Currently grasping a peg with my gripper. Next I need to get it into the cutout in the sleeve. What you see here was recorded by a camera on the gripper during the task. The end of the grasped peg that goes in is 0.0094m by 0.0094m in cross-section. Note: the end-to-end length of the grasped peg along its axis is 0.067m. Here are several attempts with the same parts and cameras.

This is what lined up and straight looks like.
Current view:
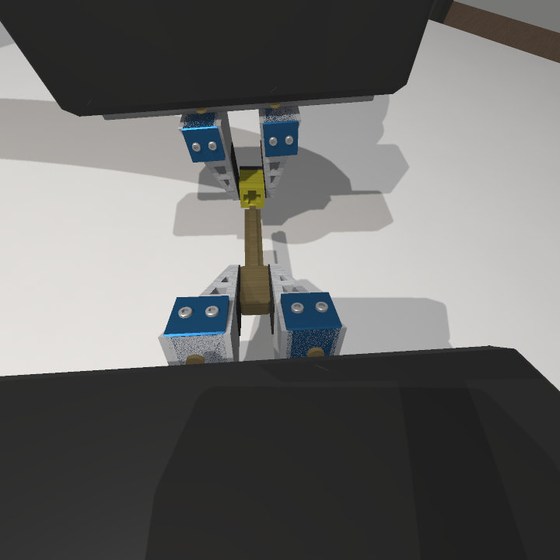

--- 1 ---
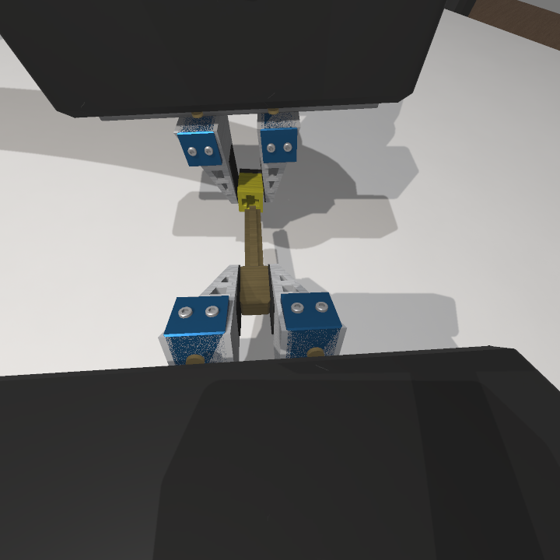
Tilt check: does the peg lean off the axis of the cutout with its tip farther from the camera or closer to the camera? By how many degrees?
2 degrees farther
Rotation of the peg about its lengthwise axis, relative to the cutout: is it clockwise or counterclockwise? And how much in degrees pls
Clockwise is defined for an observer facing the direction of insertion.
0 degrees
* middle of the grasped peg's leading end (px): (252, 211)
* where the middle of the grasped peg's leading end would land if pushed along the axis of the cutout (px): (253, 202)

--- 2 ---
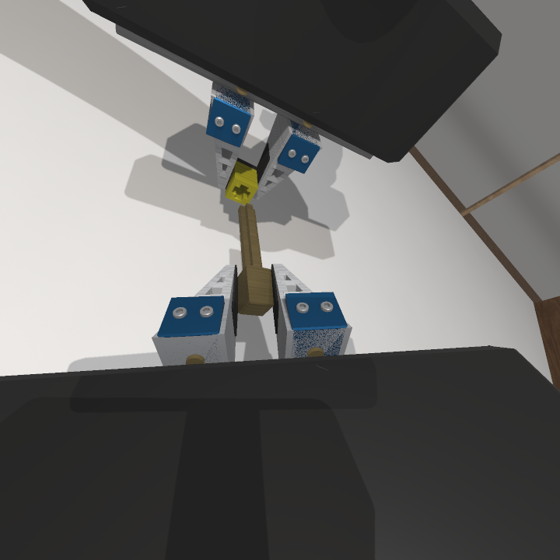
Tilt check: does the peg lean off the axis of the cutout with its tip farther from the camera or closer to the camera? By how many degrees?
2 degrees closer
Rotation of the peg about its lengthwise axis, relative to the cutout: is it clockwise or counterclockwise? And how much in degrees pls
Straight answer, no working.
3 degrees counterclockwise
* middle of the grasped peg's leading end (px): (246, 209)
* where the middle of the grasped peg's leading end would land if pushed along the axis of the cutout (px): (245, 195)

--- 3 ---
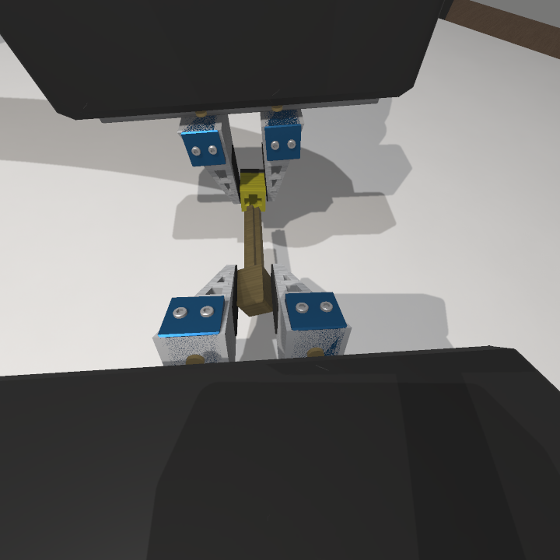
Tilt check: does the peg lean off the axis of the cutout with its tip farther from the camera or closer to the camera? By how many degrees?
0 degrees
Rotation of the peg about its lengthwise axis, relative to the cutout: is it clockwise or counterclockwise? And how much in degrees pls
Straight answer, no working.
23 degrees counterclockwise
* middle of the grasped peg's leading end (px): (252, 210)
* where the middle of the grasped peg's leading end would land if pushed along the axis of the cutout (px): (252, 202)

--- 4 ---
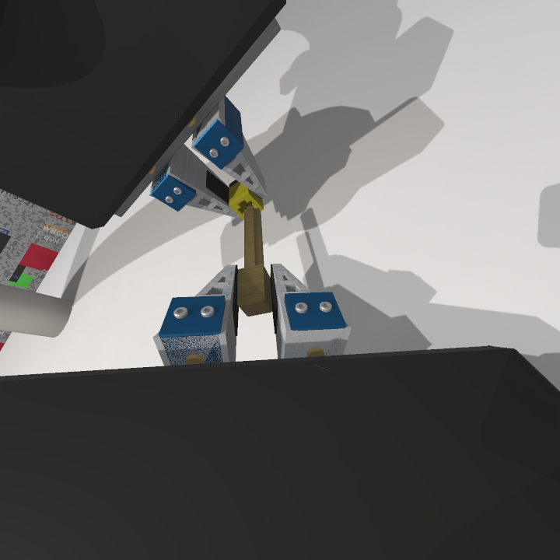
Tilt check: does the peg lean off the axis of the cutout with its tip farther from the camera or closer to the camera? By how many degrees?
1 degree closer
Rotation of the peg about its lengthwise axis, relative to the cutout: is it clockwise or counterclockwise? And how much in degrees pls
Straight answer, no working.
19 degrees clockwise
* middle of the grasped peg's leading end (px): (252, 211)
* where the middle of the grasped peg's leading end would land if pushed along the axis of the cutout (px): (252, 204)

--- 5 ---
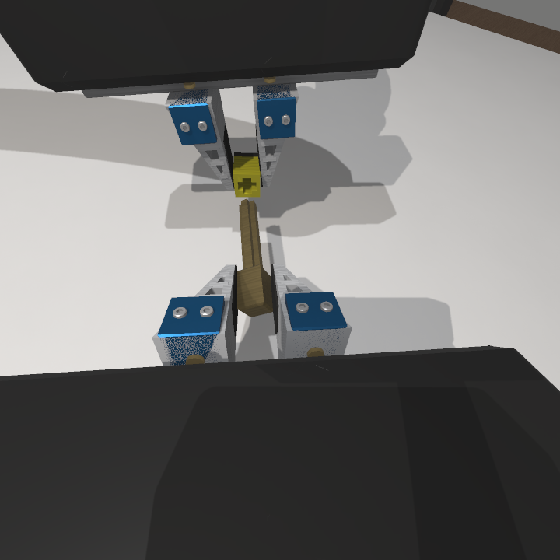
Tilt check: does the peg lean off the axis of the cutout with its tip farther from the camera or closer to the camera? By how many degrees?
6 degrees closer
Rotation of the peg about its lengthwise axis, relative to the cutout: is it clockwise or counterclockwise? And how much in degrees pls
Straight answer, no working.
24 degrees counterclockwise
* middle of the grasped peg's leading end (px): (247, 204)
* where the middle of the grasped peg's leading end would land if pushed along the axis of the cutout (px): (247, 192)

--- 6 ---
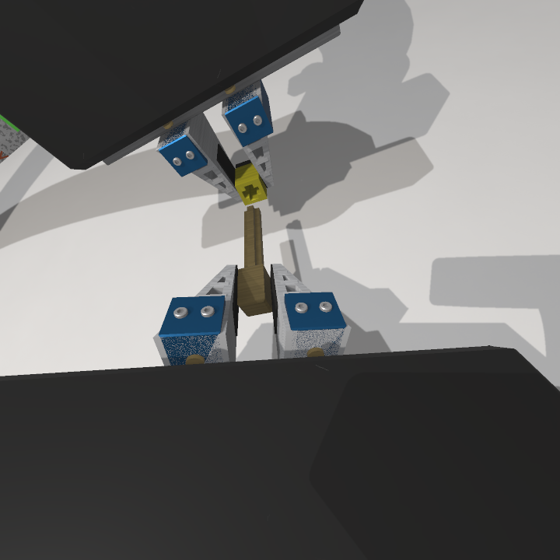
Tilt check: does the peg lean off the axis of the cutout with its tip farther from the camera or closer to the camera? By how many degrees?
0 degrees
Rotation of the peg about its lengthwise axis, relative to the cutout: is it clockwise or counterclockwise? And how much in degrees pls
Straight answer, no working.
3 degrees clockwise
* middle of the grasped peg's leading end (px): (252, 211)
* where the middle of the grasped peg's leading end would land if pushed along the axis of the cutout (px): (252, 198)

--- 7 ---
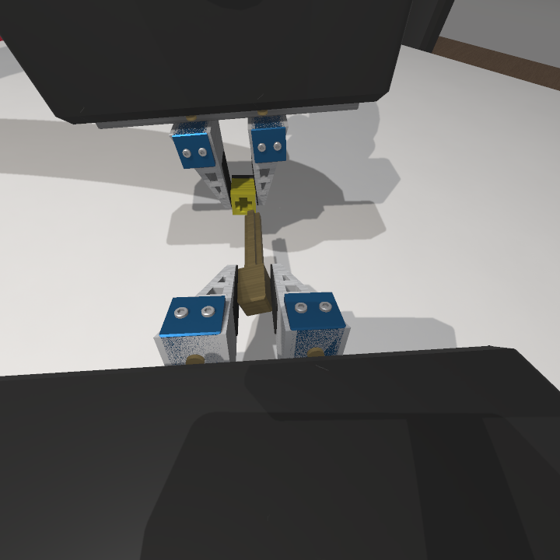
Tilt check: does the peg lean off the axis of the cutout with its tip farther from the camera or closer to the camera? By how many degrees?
0 degrees
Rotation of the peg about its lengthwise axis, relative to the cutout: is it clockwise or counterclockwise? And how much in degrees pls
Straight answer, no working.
17 degrees counterclockwise
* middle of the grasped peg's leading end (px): (252, 215)
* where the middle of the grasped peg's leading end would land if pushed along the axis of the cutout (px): (252, 205)
